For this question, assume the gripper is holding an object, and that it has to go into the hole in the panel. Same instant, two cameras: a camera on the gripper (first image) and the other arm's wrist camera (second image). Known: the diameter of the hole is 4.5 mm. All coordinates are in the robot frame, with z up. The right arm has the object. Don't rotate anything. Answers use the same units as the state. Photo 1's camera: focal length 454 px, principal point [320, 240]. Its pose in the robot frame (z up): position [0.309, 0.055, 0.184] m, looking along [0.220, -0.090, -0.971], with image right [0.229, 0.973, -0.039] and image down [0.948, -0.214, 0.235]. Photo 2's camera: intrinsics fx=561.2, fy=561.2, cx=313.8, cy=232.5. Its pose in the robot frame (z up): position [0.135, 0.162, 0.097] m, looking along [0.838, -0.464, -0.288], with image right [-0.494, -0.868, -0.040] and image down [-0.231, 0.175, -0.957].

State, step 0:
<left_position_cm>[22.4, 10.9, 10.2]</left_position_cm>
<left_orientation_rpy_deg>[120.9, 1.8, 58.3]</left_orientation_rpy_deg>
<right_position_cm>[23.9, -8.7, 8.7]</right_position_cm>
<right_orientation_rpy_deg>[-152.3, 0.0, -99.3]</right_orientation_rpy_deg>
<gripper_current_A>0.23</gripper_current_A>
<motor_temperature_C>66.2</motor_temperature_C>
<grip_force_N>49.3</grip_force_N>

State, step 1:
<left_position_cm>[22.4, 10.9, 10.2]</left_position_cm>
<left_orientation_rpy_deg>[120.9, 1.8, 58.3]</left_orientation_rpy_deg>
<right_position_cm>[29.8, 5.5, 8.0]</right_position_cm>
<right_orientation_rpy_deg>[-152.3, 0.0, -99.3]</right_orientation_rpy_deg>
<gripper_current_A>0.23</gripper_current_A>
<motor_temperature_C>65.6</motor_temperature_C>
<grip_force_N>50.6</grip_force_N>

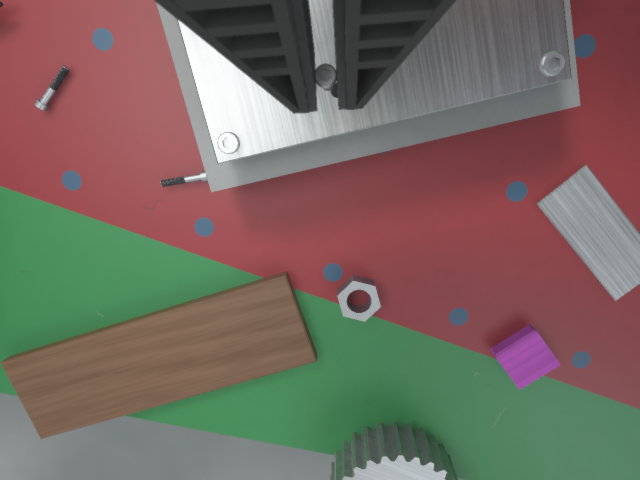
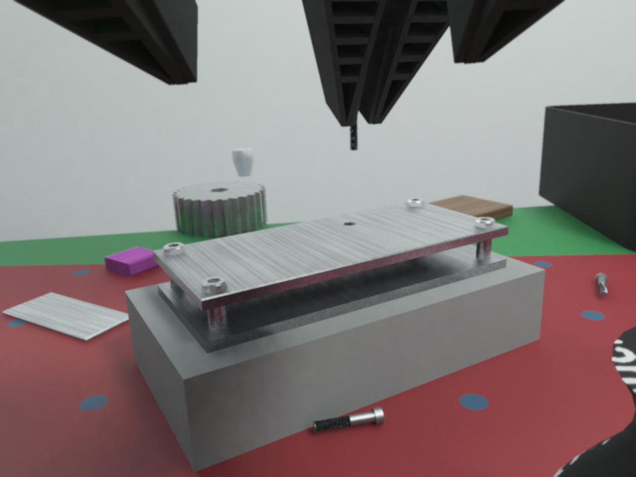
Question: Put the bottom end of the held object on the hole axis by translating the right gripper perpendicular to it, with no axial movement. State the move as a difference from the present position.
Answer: [0.0, 0.3, 0.0]
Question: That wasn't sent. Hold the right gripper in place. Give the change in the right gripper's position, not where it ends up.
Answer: [0.0, 0.0, 0.0]
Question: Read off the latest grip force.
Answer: 50.6 N
